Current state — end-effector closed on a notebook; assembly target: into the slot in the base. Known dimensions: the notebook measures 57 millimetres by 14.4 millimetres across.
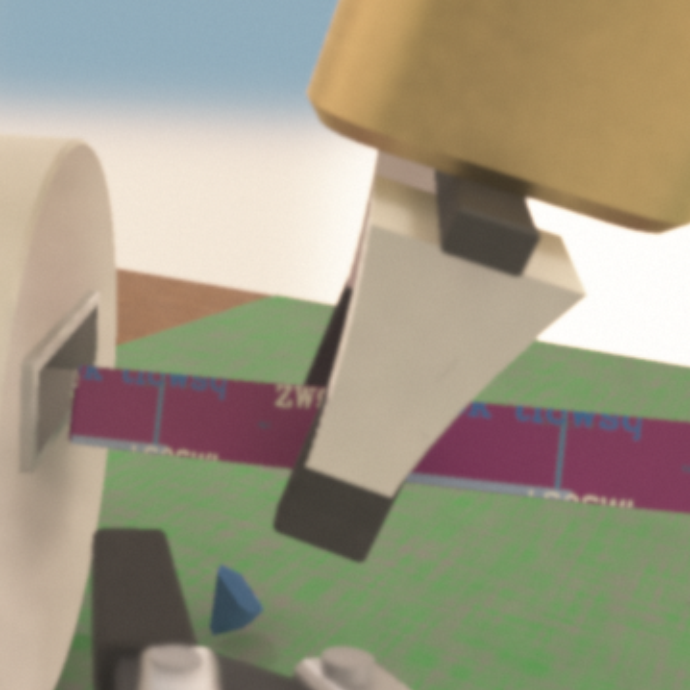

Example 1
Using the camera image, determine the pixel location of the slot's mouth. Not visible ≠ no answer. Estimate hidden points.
[70, 371]
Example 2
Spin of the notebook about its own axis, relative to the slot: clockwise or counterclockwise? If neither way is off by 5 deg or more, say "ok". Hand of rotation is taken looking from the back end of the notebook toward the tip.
clockwise
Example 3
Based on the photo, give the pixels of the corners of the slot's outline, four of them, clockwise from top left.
[98, 303], [95, 372], [35, 458], [38, 371]
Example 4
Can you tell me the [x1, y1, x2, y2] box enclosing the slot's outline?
[35, 303, 98, 458]
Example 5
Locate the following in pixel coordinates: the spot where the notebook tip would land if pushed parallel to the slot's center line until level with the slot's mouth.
[69, 409]
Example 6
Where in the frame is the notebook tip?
[105, 413]
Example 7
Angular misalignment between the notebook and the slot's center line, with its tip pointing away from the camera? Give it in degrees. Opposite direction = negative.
5
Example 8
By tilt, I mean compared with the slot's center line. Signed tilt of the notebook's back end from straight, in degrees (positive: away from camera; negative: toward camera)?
-5°
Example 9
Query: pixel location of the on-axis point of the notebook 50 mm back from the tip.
[351, 439]
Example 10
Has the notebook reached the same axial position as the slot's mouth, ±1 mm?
no
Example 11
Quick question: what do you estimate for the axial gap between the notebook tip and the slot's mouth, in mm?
7.9 mm
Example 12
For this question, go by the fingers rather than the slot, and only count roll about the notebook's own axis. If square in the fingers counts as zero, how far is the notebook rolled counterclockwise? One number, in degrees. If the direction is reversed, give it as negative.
-30
